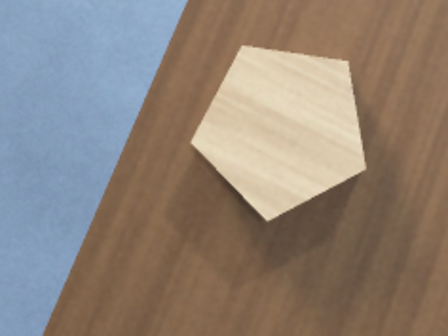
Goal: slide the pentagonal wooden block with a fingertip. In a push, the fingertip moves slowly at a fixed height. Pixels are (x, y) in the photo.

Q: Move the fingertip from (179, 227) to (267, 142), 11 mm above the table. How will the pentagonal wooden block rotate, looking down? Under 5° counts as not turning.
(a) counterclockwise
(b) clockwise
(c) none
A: c
